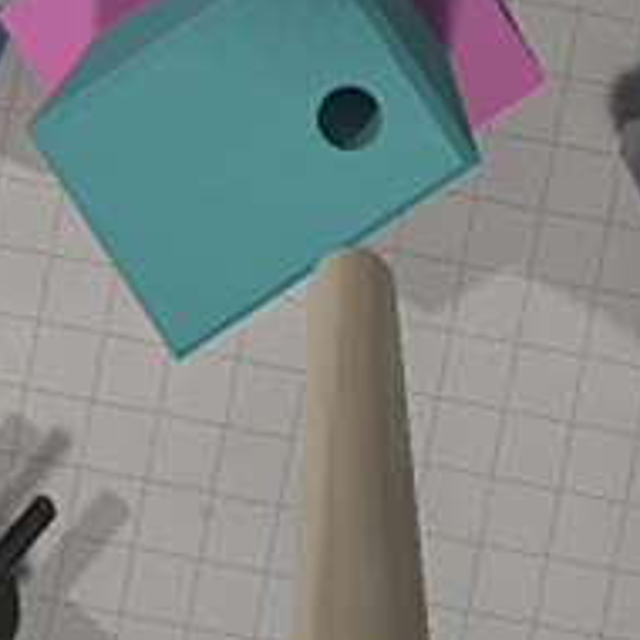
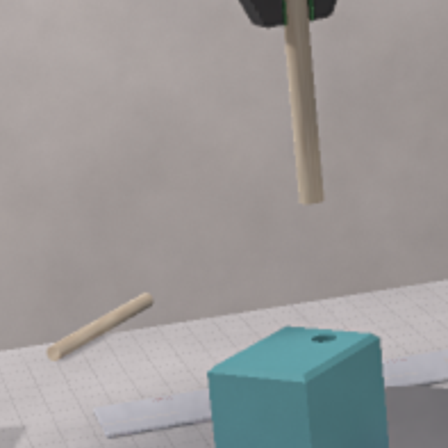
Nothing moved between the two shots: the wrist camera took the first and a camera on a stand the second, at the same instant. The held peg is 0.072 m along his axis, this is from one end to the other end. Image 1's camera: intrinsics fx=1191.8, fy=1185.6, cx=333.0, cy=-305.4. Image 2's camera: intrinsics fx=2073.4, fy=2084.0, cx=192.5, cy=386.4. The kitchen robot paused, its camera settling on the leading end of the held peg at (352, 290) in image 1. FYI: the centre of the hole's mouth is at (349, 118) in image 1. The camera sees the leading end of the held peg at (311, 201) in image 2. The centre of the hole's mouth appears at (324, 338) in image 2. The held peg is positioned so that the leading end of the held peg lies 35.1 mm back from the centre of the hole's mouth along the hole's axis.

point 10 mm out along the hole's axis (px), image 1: (350, 155)
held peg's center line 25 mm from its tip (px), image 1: (357, 538)
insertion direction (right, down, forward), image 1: [0.01, 0.01, 1.00]
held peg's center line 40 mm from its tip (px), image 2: (297, 37)
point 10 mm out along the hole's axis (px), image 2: (320, 299)
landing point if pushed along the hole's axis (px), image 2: (323, 338)
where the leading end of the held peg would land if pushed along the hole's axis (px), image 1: (348, 118)
